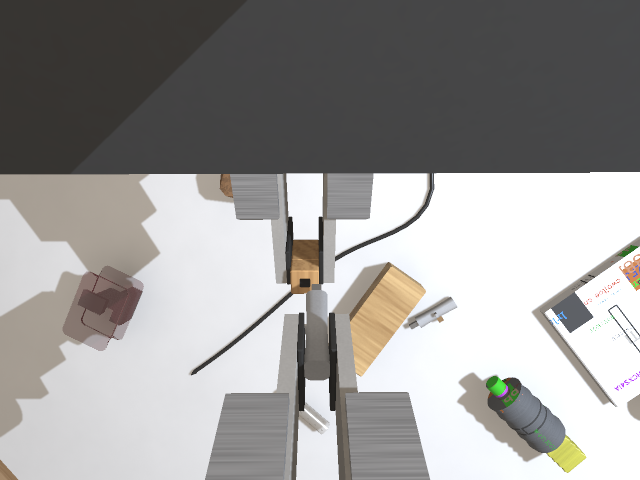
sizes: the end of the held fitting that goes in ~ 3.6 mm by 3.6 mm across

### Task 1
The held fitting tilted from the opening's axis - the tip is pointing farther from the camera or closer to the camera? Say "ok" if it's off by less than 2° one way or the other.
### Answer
Closer
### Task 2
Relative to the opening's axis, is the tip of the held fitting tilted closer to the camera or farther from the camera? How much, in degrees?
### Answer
3° closer
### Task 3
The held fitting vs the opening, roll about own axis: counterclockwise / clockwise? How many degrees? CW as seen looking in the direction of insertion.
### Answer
Hard to tell from this view: probably between 4° clockwise and 26° counterclockwise. A closer look or another angle would help.
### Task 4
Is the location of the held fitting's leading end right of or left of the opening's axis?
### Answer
Right
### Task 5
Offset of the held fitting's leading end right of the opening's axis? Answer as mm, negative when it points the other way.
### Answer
4
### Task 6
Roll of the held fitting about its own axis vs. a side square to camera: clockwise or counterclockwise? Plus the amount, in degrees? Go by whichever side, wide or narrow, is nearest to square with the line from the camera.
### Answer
Unclear from this view: probably between 11° clockwise and 19° counterclockwise. A closer look or another angle would help.
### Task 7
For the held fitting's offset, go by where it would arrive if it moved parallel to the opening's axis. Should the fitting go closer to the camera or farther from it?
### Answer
Farther
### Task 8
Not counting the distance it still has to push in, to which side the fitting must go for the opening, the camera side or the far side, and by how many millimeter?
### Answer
To the far side, 1 mm.
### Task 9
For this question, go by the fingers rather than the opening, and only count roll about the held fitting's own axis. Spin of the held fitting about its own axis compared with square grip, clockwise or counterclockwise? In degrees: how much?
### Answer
Hard to tell from this view: probably between 14° clockwise and 16° counterclockwise. I'd look again from closer, or from another side.
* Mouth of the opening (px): [304, 282]
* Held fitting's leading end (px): [316, 287]
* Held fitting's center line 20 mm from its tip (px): [316, 326]
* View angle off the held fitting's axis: 39°
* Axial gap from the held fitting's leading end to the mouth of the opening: 4 mm
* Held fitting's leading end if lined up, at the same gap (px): [304, 288]
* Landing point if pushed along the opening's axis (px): [316, 281]
